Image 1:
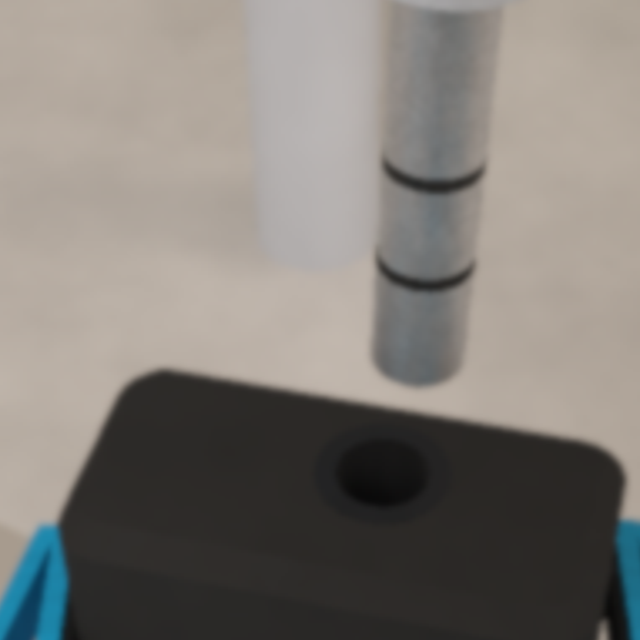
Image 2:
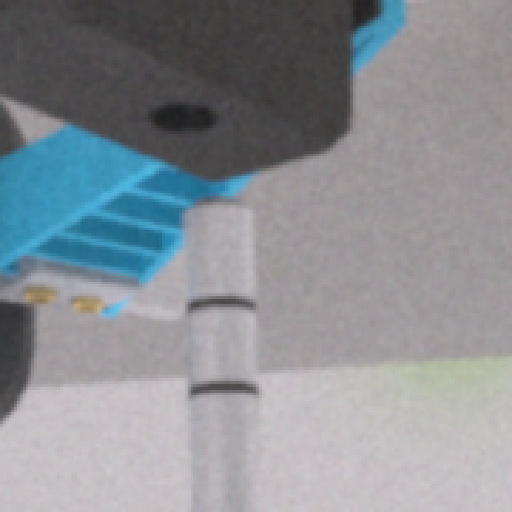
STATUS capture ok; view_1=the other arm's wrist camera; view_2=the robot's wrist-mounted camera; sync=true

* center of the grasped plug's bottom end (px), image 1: (416, 365)
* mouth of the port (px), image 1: (382, 472)
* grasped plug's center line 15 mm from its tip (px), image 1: (431, 182)
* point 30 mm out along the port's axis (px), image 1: (390, 110)
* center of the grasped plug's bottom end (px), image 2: (218, 204)
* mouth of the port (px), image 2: (184, 118)
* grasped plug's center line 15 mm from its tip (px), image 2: (222, 371)
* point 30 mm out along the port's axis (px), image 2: (181, 450)
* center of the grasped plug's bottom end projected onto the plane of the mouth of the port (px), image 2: (219, 115)
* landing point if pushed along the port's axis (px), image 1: (413, 448)

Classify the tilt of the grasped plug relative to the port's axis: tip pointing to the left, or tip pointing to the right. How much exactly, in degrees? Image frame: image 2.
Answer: 2° left

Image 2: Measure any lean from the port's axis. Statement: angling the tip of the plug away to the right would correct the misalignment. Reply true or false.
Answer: true

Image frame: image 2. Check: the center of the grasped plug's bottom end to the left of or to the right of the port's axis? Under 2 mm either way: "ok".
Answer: right

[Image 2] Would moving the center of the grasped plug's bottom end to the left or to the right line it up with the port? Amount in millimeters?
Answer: 3.2 mm left

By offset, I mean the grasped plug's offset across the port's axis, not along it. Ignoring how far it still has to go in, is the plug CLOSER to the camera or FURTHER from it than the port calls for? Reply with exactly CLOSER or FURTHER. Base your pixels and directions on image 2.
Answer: CLOSER

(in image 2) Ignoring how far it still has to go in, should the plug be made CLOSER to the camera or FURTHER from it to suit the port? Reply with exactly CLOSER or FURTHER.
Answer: FURTHER

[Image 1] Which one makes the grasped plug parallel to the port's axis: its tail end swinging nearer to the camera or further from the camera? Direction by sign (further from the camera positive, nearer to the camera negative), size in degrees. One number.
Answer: -1
